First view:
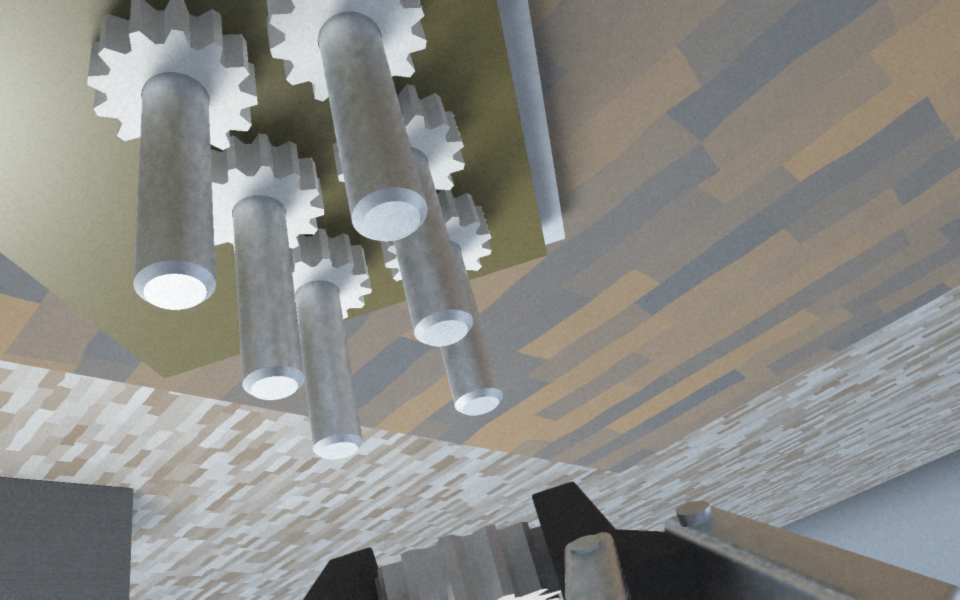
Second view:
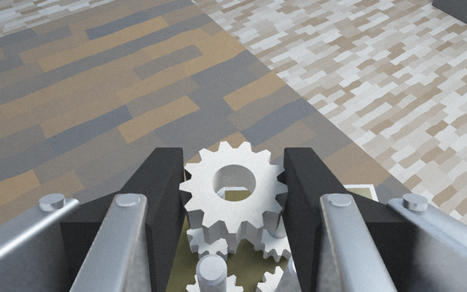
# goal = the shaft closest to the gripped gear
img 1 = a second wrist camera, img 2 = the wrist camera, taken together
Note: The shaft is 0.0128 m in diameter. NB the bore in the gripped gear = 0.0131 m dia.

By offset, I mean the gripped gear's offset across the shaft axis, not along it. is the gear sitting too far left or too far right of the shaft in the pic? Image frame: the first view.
too far left
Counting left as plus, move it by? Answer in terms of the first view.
-7 mm
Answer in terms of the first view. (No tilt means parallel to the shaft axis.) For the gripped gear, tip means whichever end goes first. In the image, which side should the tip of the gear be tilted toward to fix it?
Right
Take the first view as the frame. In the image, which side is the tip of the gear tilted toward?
Left
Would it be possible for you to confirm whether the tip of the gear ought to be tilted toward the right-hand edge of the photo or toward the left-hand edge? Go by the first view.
It ought to be tilted toward the right-hand edge.
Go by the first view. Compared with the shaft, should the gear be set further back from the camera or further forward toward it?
Further forward
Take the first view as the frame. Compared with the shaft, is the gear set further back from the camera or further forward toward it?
Further back
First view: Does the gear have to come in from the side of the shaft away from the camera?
Yes
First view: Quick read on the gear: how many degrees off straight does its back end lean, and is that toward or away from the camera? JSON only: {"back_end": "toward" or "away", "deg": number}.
{"back_end": "away", "deg": 2.3}
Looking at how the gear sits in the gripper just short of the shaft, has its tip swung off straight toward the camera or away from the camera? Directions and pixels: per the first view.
Its tip has swung 2.3° toward the camera.
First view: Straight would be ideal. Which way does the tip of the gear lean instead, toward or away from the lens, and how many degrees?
Toward the lens, 2.3°
